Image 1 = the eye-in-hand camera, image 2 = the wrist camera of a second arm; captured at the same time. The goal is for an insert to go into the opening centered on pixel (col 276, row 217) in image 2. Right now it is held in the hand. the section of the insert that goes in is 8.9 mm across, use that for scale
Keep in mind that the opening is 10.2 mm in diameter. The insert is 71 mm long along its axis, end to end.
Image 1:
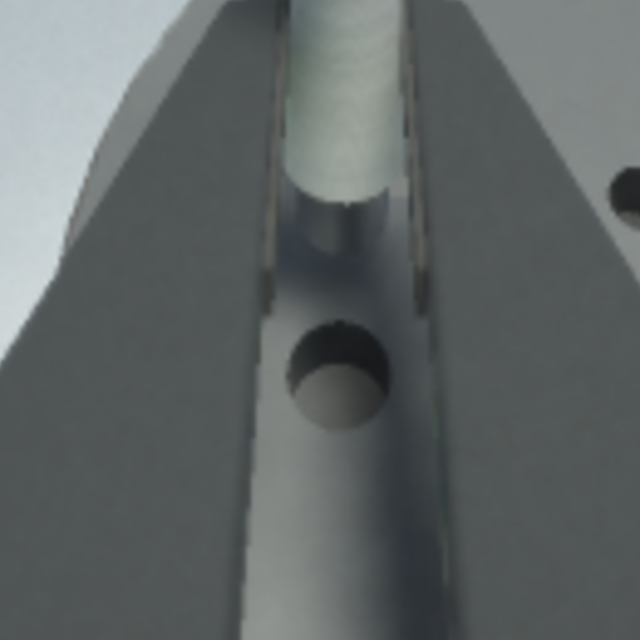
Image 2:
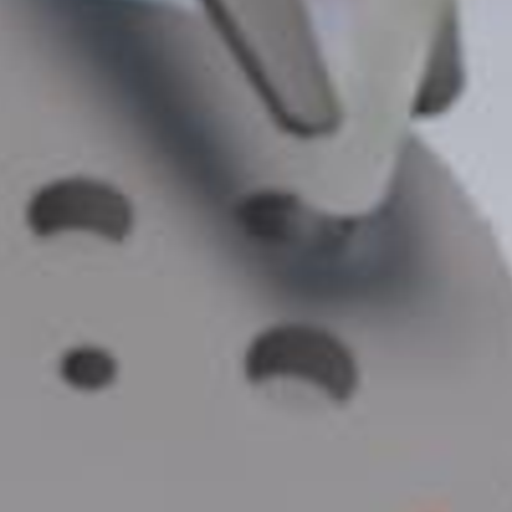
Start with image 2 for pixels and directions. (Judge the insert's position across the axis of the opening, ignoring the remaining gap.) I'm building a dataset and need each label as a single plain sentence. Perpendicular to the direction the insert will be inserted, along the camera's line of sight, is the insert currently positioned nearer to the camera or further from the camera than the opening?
It is positioned nearer to the camera.
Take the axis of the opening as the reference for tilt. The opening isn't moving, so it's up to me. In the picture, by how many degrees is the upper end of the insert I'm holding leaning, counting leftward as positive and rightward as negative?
-4°
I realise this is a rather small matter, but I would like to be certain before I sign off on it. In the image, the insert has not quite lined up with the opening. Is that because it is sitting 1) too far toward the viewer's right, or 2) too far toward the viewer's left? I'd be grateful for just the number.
1
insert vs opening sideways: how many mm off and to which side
5.6 mm, right
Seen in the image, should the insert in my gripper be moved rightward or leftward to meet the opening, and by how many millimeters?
Leftward, 5.6 mm
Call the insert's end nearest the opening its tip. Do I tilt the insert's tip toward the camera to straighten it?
Yes.
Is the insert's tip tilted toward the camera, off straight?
No.
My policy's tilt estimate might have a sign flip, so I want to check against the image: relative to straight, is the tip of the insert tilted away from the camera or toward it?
The tip is tilted away from the camera.
